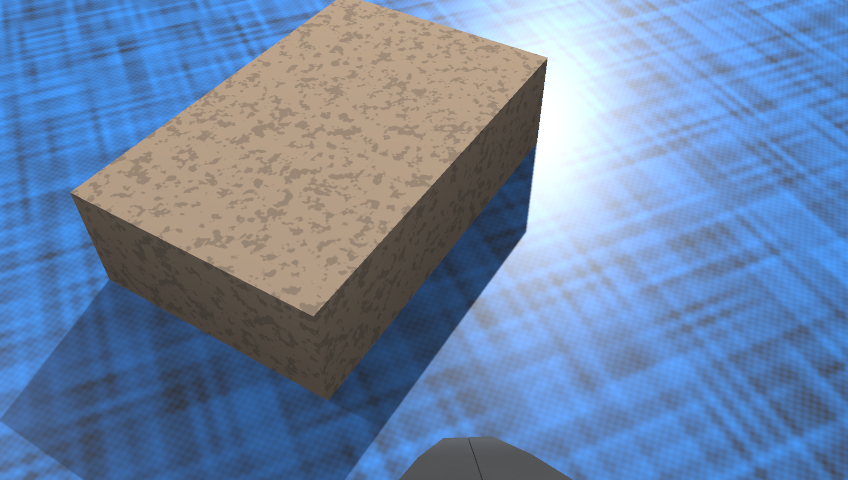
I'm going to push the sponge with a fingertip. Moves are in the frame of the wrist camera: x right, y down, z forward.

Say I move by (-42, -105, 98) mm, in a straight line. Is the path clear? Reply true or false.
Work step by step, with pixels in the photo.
Path of the gripper's tip: (467, 457) to (319, 43)
Height above the table: 14 mm to 17 mm
After 43 mm, a finger hits the sponge at (386, 271).
Answer: false

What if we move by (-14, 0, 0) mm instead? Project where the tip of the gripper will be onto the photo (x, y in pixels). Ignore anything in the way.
(397, 457)

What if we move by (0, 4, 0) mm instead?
(467, 477)

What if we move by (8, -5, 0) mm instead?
(507, 430)

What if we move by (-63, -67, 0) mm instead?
(142, 111)
